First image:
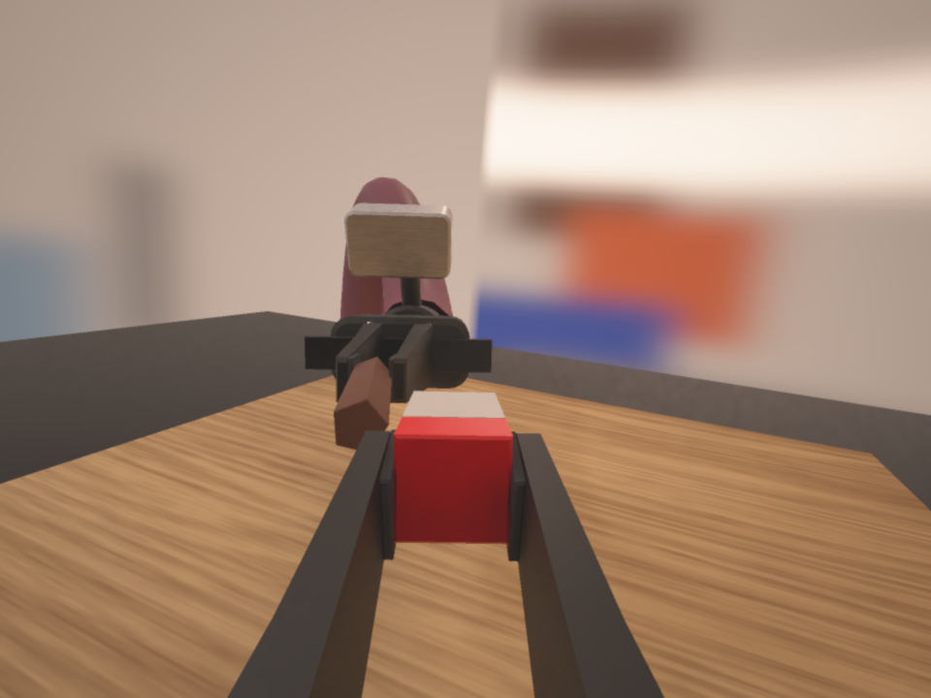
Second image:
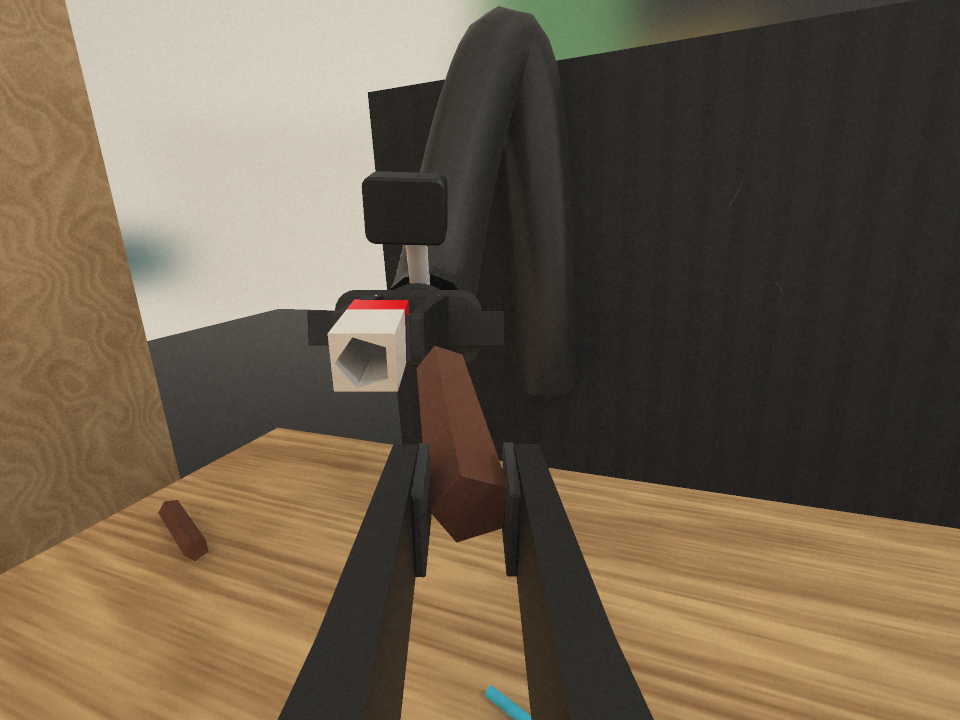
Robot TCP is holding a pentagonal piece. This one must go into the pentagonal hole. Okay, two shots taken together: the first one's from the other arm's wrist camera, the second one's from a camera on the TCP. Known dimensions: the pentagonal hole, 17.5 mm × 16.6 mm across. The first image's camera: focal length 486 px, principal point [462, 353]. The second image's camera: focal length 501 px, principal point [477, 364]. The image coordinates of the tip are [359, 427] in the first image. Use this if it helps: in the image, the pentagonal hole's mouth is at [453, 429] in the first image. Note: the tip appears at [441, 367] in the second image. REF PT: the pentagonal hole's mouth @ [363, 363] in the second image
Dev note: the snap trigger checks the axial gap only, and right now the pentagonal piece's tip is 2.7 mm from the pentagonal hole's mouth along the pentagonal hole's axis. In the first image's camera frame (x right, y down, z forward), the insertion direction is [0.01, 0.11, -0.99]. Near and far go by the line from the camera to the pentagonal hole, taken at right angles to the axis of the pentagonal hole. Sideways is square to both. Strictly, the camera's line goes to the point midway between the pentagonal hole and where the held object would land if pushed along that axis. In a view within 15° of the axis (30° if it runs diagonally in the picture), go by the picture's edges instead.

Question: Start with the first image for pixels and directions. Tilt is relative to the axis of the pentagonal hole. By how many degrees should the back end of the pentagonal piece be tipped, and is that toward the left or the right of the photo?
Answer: 7°, toward the right.

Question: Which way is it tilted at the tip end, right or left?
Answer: right

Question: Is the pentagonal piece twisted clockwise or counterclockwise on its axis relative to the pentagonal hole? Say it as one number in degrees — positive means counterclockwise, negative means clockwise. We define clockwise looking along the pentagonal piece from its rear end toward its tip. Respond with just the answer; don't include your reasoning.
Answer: -3

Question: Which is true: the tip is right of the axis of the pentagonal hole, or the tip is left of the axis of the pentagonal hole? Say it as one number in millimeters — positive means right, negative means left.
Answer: -23.2

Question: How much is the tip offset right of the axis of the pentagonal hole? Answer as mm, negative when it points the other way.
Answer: -23.2

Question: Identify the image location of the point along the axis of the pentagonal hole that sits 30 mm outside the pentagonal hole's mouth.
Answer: [454, 404]

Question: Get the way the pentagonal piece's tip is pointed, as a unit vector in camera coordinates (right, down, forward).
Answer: [0.13, 0.15, -0.98]

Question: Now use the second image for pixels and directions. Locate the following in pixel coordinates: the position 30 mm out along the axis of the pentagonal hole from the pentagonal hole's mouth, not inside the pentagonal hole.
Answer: [341, 406]

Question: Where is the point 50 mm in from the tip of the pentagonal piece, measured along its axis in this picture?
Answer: [458, 446]

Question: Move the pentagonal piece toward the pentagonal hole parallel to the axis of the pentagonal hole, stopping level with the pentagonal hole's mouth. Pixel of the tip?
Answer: [441, 364]

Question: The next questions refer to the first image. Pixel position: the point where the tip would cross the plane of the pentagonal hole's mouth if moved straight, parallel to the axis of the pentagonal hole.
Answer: [357, 429]
